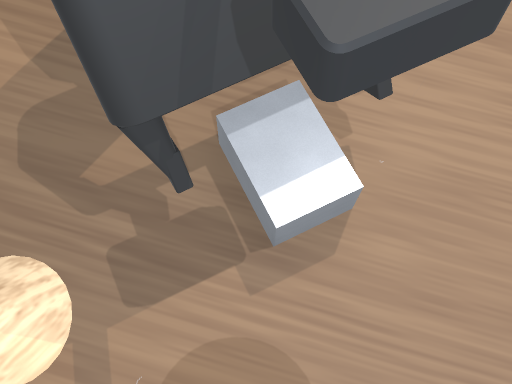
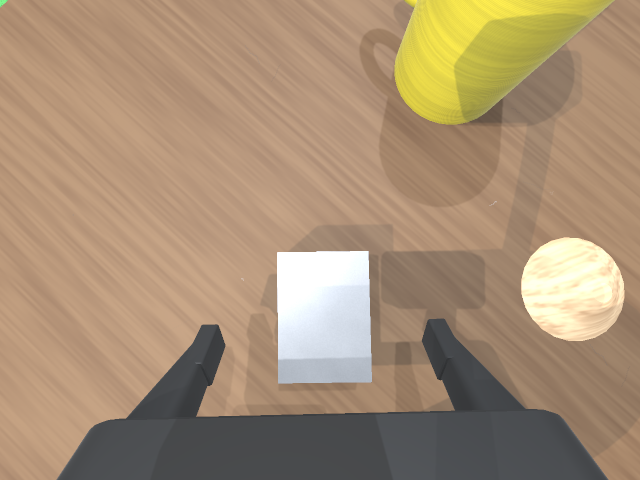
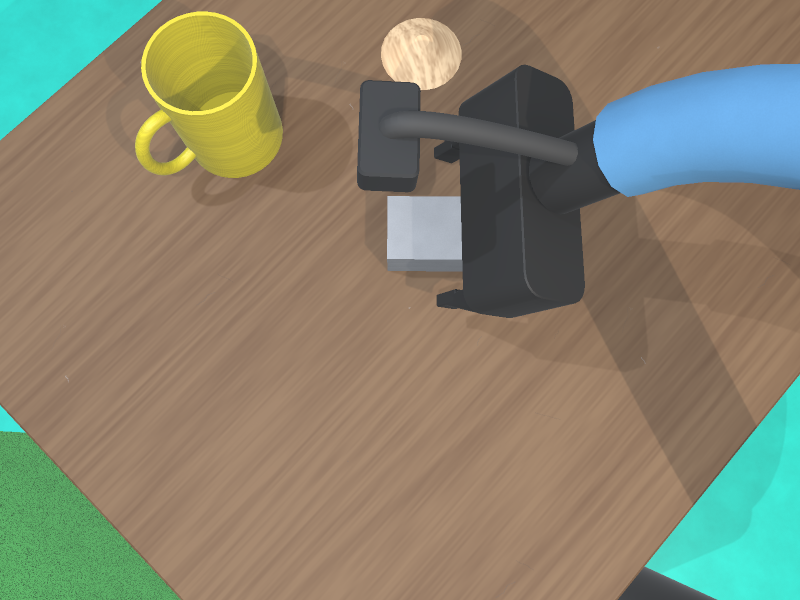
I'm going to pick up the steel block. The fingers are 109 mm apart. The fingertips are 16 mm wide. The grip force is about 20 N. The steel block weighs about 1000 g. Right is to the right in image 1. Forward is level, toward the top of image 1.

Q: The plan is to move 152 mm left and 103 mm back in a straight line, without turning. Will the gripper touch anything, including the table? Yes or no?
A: Yes
